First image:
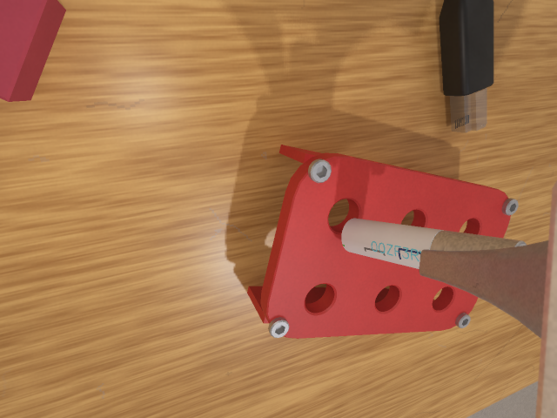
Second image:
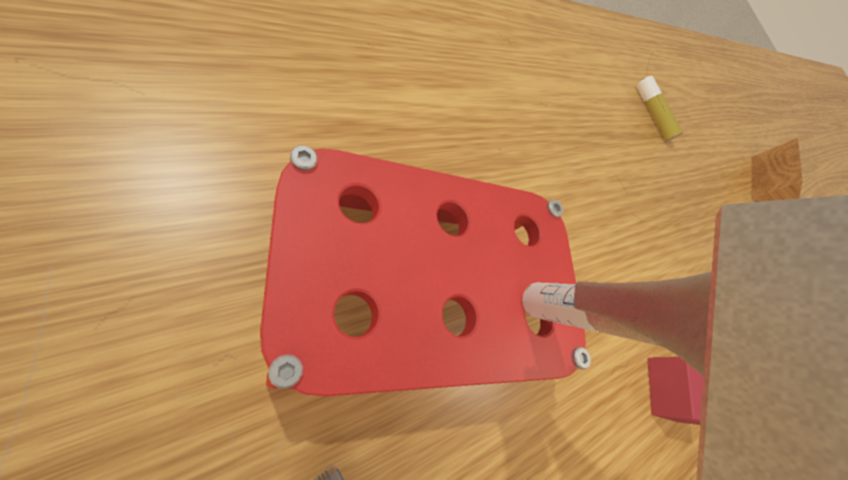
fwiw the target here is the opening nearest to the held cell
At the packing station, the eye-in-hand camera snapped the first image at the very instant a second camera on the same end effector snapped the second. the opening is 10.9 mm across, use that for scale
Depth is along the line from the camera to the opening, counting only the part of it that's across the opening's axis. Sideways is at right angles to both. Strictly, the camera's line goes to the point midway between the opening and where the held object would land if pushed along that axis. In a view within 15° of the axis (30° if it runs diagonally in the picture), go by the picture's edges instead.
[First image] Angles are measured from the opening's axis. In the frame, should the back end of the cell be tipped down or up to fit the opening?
down
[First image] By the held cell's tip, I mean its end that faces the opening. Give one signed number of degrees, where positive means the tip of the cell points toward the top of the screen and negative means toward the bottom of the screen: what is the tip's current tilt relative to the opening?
-18
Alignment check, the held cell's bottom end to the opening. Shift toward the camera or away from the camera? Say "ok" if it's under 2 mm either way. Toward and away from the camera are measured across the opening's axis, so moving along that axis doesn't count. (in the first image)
toward
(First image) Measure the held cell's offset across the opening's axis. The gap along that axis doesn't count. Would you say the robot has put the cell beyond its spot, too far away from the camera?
Yes
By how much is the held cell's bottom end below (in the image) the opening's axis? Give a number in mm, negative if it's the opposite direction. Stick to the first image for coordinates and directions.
3.5
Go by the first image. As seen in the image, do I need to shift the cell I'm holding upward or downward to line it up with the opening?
upward
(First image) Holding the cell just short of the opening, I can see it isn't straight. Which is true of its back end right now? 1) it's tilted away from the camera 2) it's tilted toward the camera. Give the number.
1
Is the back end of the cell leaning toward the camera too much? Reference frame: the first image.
No
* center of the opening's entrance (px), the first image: (344, 216)
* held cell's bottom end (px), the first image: (352, 235)
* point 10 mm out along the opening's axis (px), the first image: (364, 228)
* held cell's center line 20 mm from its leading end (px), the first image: (411, 246)
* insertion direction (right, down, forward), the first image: [-0.36, -0.31, 0.88]
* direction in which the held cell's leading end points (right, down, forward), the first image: [-0.59, -0.09, 0.81]
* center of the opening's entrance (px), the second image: (541, 317)
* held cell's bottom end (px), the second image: (537, 300)
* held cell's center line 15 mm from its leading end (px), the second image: (569, 304)
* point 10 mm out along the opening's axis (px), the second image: (566, 313)
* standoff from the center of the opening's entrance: 2.5 mm
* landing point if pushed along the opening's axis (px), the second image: (531, 301)
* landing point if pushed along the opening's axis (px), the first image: (347, 232)
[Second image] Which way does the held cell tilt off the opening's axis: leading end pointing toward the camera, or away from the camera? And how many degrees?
away, 15°
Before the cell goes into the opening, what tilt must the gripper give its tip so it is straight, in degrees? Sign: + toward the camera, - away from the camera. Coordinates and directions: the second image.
+15°
